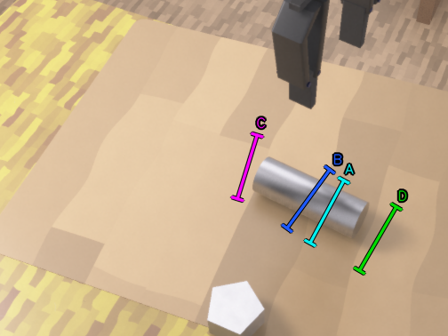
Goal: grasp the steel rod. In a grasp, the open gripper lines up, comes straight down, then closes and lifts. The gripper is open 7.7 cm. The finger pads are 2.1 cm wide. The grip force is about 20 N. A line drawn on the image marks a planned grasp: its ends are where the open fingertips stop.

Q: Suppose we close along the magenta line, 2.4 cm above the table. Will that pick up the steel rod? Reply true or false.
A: false
